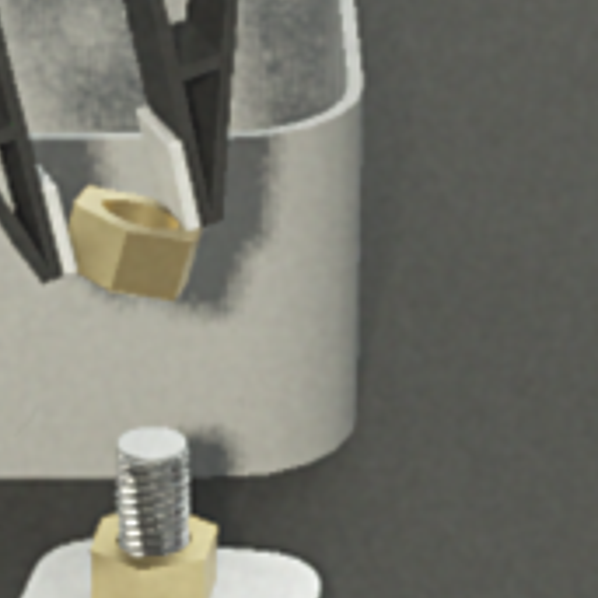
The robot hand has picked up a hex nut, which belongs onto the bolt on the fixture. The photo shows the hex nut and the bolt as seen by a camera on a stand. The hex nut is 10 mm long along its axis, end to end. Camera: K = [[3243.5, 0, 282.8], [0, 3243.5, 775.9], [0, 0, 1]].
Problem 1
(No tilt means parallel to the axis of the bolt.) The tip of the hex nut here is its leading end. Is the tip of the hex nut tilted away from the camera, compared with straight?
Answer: No
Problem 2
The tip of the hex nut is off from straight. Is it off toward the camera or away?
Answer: toward
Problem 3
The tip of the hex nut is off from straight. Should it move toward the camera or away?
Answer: away
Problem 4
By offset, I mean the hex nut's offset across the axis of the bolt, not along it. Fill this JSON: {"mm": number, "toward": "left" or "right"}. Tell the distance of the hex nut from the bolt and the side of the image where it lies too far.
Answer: {"mm": 4, "toward": "left"}
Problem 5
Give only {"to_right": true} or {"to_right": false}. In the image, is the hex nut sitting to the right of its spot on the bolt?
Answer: {"to_right": false}
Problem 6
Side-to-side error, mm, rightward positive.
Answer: -4 mm
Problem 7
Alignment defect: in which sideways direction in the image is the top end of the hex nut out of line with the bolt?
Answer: Right
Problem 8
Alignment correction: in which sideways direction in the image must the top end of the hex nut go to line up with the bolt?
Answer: Left
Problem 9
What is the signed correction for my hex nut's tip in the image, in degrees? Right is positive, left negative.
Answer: 17°
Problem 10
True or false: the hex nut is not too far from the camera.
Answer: False
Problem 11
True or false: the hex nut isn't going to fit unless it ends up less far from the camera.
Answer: True
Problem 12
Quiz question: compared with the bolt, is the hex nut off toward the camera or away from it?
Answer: Away from it
